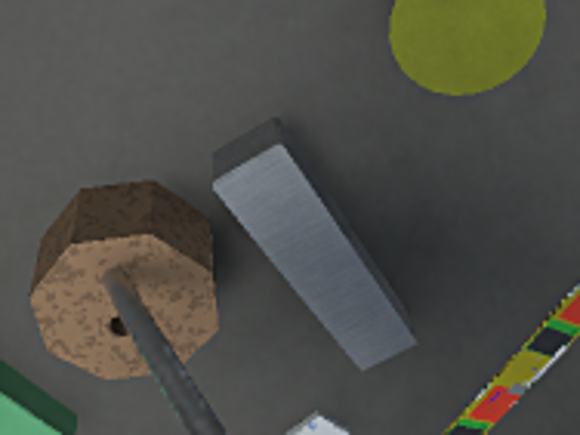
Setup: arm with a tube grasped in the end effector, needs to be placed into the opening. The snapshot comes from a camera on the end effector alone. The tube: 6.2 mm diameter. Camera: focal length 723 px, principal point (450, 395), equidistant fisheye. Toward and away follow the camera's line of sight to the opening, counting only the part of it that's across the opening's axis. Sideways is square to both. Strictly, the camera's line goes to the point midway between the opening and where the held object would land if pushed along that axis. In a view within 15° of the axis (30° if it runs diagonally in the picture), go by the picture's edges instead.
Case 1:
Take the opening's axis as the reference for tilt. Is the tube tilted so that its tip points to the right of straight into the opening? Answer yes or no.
no
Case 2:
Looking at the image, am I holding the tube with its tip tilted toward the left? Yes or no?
Yes
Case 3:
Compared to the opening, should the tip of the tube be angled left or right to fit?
Right.
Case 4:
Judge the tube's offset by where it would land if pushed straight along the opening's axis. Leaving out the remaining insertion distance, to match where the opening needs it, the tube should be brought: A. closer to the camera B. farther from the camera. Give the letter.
B
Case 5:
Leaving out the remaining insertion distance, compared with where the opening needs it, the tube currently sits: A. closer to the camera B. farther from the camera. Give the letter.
A
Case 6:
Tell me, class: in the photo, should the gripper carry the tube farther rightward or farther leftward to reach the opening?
It should carry it farther rightward.
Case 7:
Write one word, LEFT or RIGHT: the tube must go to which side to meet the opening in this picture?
RIGHT
